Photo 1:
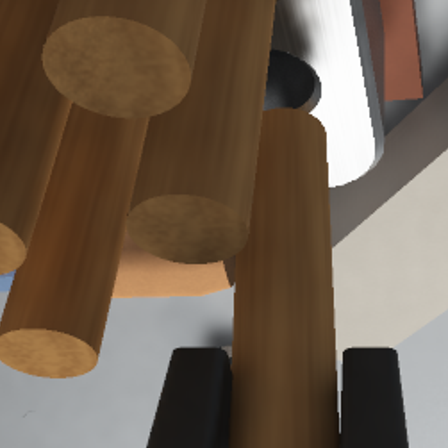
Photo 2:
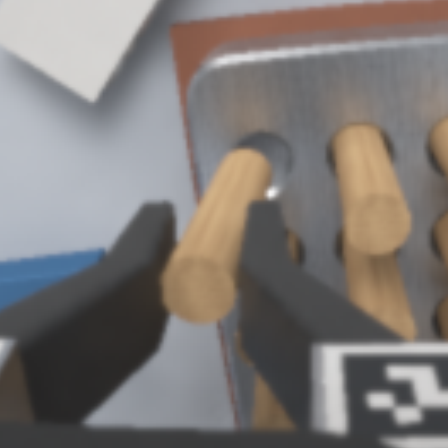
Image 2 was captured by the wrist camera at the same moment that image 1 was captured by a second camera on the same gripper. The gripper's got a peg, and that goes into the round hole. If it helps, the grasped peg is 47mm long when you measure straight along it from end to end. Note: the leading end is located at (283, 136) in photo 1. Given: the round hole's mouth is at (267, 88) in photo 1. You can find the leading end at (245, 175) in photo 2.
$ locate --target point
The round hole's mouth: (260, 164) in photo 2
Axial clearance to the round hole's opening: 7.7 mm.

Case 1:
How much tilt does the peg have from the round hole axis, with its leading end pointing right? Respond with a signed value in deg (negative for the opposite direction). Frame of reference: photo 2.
4
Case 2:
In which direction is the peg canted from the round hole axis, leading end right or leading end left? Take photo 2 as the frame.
Right
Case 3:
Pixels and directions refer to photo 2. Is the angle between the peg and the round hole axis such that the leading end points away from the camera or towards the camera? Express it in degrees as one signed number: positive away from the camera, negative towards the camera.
-1
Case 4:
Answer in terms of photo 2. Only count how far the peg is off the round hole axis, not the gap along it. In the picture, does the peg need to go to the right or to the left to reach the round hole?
It needs to go to the right.
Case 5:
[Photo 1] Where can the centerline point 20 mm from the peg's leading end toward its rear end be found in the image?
(284, 279)
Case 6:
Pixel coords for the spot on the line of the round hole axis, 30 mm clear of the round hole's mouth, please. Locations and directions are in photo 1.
(242, 297)
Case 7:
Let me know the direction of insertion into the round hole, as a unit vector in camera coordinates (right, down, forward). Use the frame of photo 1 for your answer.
[0.00, -0.73, 0.68]
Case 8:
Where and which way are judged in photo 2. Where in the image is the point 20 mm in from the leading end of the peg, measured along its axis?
(228, 215)
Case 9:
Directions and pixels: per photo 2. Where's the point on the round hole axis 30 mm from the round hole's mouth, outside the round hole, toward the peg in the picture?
(252, 222)
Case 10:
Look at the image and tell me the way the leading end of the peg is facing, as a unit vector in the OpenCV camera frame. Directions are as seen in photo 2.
[0.07, -0.42, 0.90]
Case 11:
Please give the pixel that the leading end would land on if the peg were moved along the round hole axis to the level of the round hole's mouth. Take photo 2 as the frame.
(247, 162)
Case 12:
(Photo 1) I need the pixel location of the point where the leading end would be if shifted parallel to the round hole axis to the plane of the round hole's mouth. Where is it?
(288, 90)
